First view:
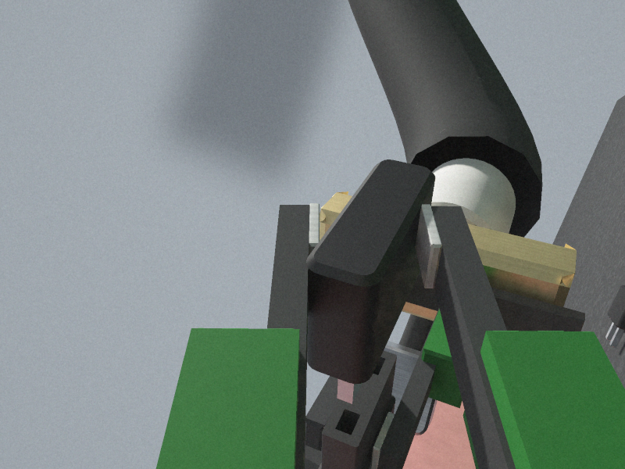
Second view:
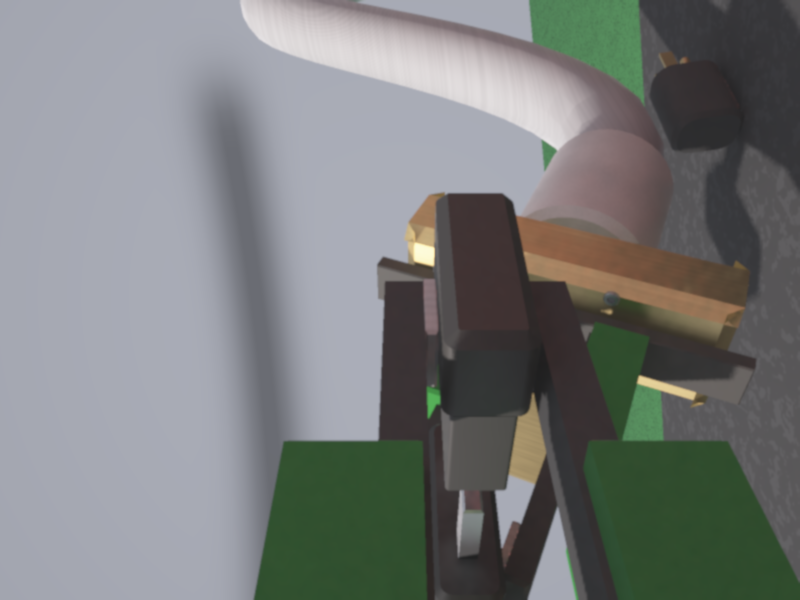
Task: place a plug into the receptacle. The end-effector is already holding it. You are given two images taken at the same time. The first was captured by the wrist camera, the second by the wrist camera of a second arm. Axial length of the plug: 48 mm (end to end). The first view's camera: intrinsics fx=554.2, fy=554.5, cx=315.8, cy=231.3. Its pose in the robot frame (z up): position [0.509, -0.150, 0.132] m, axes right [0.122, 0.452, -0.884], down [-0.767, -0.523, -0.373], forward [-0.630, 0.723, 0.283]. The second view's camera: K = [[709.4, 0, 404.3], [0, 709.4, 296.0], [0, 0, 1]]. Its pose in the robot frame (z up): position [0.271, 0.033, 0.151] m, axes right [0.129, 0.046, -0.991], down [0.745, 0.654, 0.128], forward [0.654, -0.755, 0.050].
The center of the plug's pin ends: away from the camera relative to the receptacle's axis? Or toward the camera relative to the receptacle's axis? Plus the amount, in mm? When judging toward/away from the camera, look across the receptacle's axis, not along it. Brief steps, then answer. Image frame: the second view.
Tip at (468, 451), receptacle at (469, 410)
Gap along the axis ≈ 17.5 mm
Pushed straight in, it lands at (473, 395)
Its miss has a component of 15.8 px away from the camera
Scale that way ≈ 4.05 px/mm
Offset = 15.8 / 4.05 = 3.9 mm
Answer: Away, 3.9 mm
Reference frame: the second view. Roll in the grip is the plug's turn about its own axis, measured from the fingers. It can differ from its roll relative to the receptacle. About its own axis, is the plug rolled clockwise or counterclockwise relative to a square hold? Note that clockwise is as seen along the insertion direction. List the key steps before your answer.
Across its tip, its midline runs from (458, 451) to (477, 451)
Square in the fingers, that would run from (459, 448) to (477, 454)
So it's rolled about 24° clockwise
Answer: Clockwise
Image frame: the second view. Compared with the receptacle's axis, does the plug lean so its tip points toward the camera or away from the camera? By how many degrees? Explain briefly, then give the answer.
Tip at (468, 451)
30 mm back along its center line: (461, 529)
If it were straight, that would be at (460, 529)
The difference has a component of 0.7 px away from the camera
At about 3.83 px/mm, that's 0.7 / 3.83 = 0.2 mm
Its tail end leans asin(0.2 / 30) = 0° that way
Answer: 0°
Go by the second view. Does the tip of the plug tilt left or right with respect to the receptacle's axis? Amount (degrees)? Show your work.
Tip at (468, 451)
30 mm back along its center line: (461, 529)
If it were straight, that would be at (460, 529)
The difference has a component of 0.5 px right
At about 4.29 px/mm, that's 0.5 / 4.29 = 0.1 mm
Its tail end leans asin(0.1 / 30) = 0° that way
Answer: 0°
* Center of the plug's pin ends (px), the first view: (364, 361)
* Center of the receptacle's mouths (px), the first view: (361, 391)
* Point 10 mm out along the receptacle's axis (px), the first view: (363, 368)
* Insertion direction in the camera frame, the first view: [-0.01, 0.81, 0.59]
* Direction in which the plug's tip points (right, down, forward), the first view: [-0.01, 0.80, 0.59]
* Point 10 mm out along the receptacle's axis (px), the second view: (466, 443)
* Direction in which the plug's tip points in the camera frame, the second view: [0.00, -0.75, -0.66]
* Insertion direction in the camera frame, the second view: [0.00, -0.76, -0.66]
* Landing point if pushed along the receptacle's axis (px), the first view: (361, 402)
